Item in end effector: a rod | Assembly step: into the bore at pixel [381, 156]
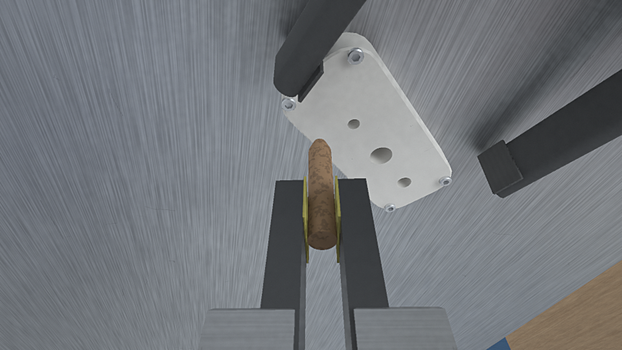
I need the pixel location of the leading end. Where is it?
(319, 143)
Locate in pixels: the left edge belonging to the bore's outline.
(369, 158)
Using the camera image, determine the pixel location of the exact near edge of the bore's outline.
(379, 147)
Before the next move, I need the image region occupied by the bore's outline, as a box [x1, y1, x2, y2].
[369, 147, 392, 164]
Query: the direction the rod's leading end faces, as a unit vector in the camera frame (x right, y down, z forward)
[0.02, -0.65, 0.76]
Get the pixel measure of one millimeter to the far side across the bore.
1.6
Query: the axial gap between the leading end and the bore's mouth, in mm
9 mm
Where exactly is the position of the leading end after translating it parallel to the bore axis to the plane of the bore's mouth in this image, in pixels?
(317, 129)
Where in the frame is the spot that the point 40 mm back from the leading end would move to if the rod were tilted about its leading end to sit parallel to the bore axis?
(330, 226)
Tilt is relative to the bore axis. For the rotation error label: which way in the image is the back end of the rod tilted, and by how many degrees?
Left, 3°
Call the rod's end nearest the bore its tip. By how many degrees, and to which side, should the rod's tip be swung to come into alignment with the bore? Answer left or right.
3 degrees, left
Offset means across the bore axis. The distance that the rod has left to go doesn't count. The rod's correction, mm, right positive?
24 mm
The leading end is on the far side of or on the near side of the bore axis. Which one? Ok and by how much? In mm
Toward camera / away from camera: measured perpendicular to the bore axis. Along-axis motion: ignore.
Near side, 23 mm
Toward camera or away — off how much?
23 mm toward the camera.
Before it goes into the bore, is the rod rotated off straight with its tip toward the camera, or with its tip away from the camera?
It's rotated with its tip away from the camera.
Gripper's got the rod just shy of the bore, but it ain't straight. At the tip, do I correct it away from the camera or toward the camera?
Toward
